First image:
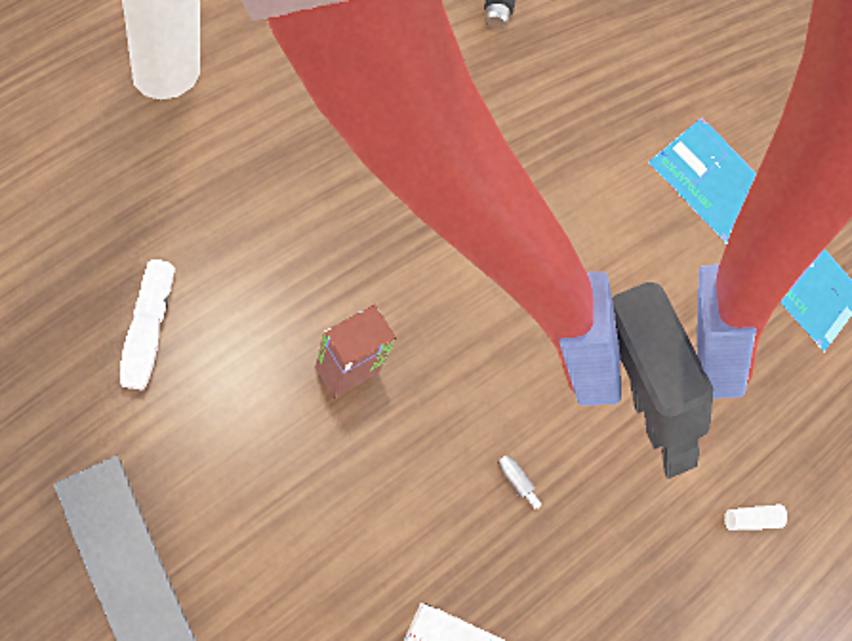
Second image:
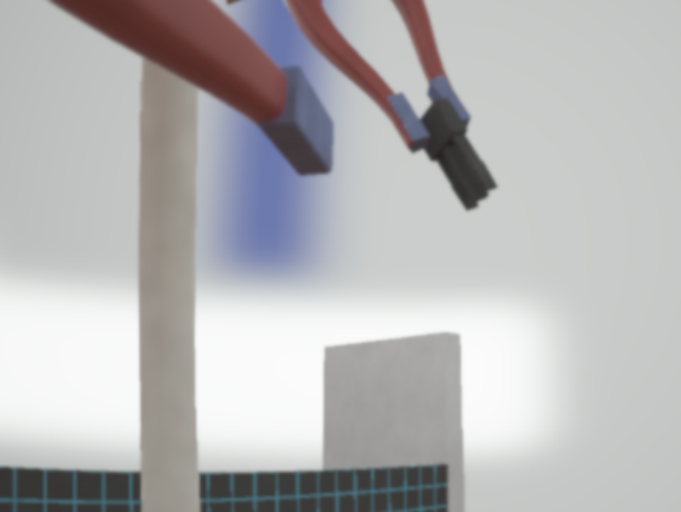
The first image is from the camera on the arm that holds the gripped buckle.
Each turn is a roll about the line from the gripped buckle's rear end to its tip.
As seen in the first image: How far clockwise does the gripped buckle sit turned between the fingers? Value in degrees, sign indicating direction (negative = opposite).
-21
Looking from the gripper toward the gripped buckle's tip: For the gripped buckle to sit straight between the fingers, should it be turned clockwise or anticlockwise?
clockwise
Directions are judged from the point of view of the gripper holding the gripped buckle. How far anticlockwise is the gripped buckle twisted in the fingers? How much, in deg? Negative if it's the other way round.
21
